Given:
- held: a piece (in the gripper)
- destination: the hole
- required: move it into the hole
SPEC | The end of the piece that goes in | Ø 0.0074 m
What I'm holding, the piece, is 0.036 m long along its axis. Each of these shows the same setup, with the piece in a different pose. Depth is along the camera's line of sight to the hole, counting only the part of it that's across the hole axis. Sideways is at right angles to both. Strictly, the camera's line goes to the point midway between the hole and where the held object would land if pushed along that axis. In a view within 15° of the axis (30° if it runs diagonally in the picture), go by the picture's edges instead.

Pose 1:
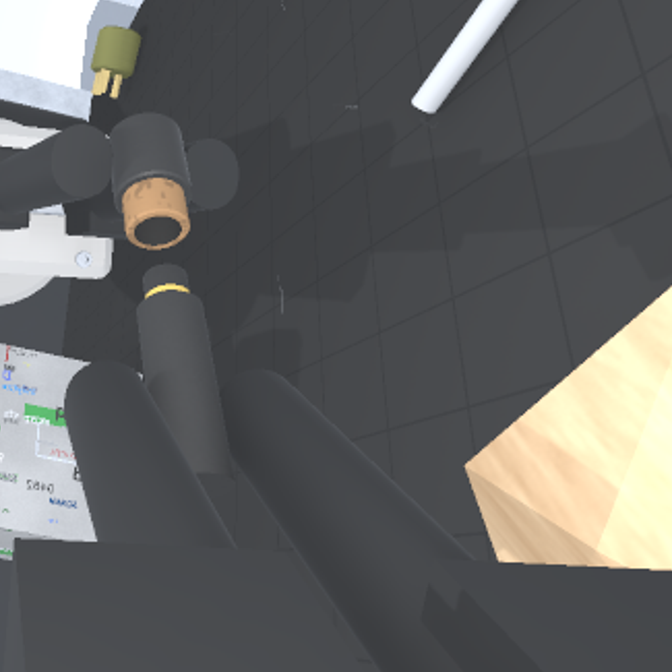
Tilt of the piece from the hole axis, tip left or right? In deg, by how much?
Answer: 0°
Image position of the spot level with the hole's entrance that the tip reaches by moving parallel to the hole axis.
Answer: [157, 231]

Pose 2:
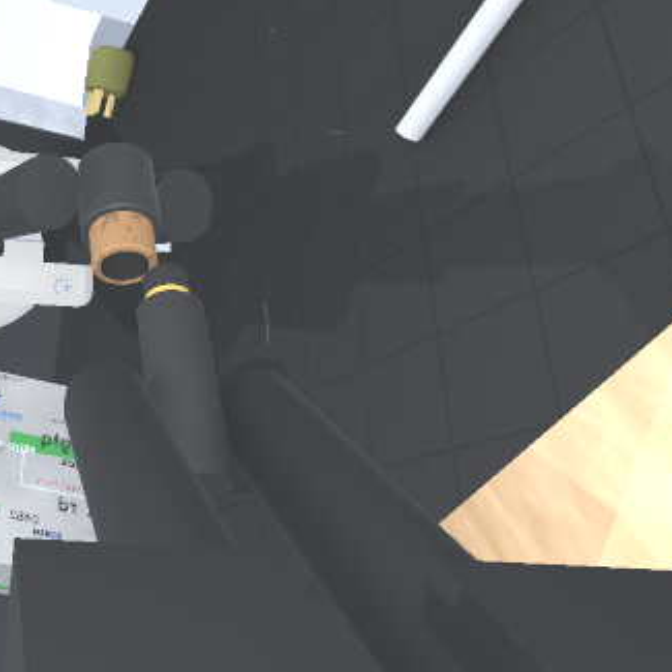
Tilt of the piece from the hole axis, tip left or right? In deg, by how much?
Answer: 0°
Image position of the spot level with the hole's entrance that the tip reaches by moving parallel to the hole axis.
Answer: [163, 268]

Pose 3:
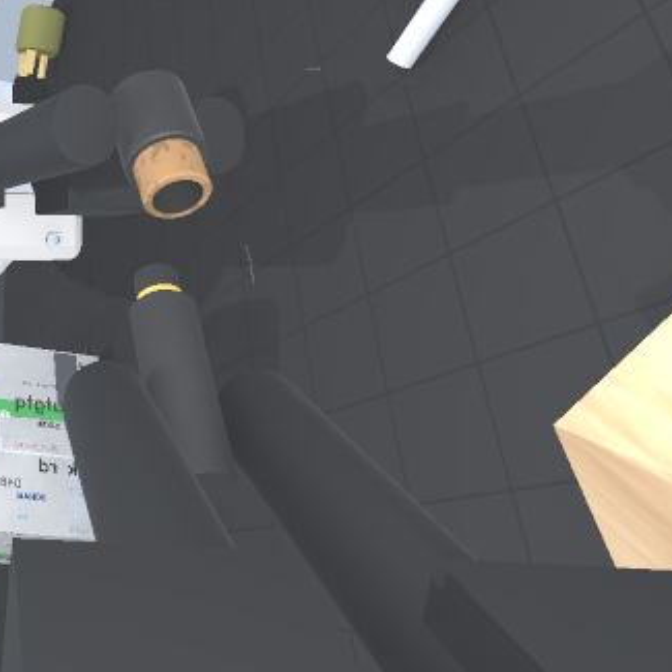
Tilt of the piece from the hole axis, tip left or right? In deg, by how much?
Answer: right, 3°
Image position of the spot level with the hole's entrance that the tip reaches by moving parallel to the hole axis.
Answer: [146, 244]

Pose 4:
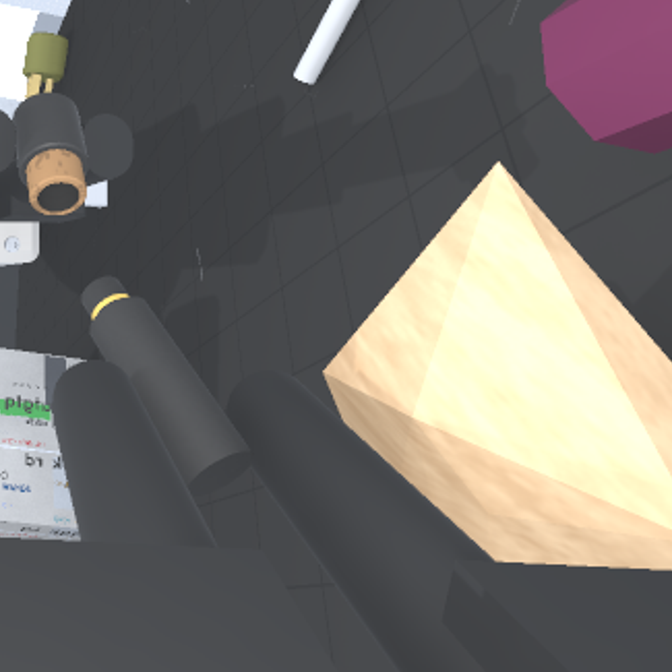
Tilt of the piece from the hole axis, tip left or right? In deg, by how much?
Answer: left, 18°
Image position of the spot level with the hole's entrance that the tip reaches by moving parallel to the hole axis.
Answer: [79, 187]

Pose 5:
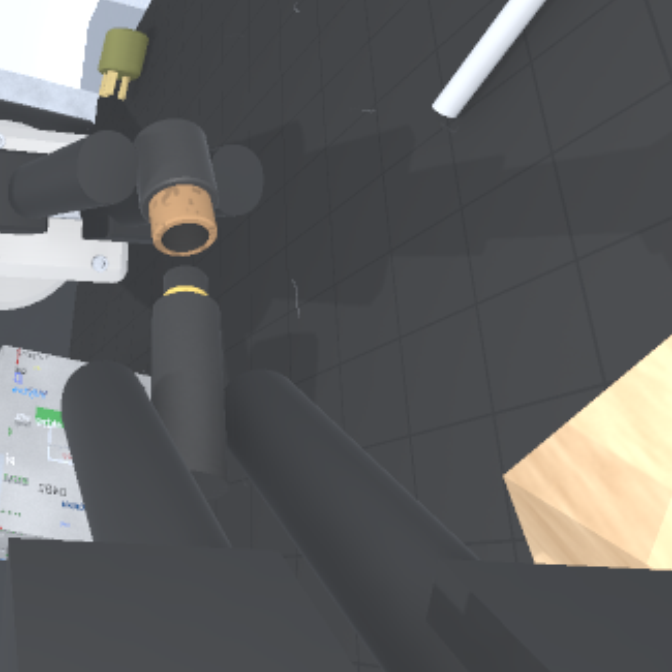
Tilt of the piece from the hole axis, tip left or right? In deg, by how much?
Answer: right, 7°
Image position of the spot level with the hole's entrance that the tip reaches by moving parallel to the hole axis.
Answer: [178, 237]

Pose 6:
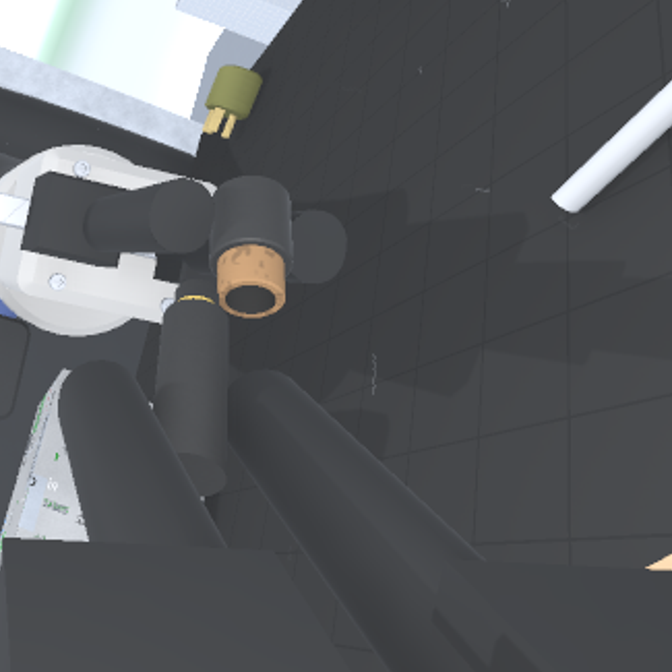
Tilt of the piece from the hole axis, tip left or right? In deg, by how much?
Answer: 0°
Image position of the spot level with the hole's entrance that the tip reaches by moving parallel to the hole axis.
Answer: [197, 290]

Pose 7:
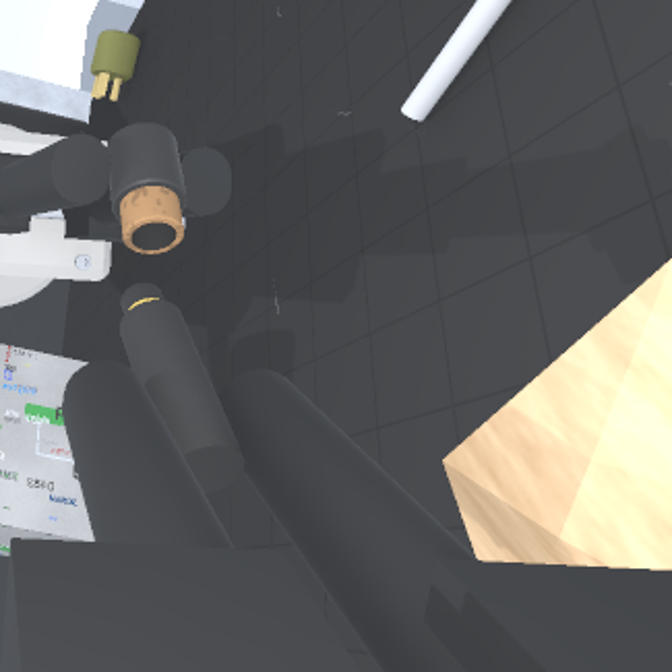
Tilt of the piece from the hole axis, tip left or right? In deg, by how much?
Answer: left, 10°
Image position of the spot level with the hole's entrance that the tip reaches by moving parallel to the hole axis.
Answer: [133, 240]

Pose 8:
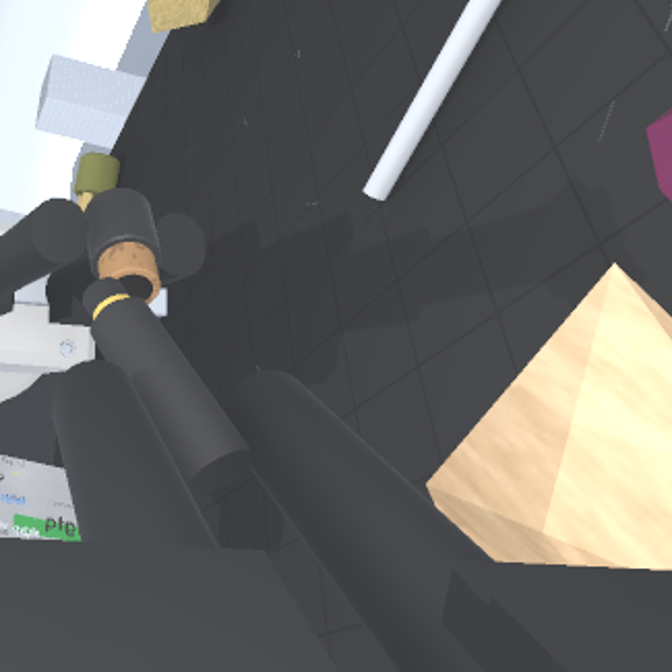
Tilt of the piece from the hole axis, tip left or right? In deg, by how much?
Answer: left, 20°
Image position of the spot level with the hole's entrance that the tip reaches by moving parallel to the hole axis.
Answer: [94, 250]
